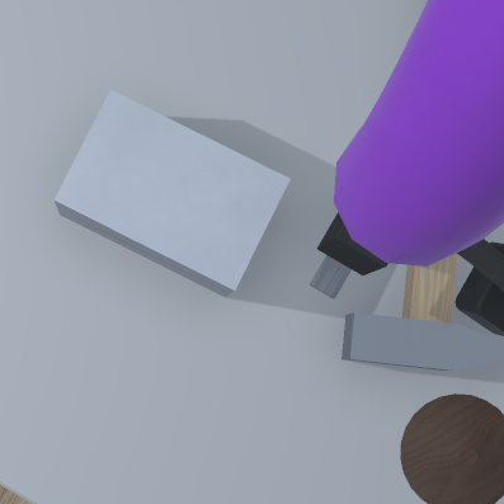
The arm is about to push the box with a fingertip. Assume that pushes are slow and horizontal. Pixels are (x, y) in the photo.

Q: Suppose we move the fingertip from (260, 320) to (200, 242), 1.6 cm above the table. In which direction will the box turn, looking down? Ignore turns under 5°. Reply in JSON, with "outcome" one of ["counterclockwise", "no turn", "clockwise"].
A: {"outcome": "no turn"}

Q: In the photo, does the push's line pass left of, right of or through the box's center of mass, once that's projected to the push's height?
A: Through it
